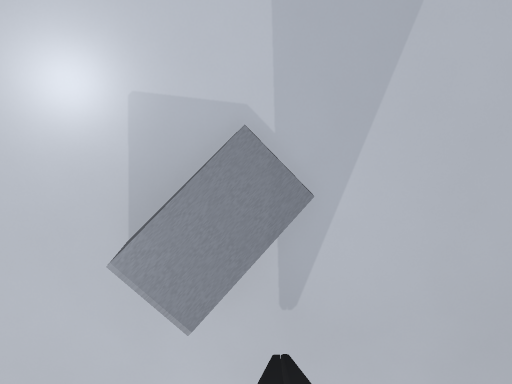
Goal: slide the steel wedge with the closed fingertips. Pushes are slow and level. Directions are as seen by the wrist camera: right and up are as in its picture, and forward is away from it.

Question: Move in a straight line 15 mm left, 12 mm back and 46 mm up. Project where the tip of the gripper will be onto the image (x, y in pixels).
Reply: [241, 248]

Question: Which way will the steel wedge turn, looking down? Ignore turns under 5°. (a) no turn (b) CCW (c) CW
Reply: b
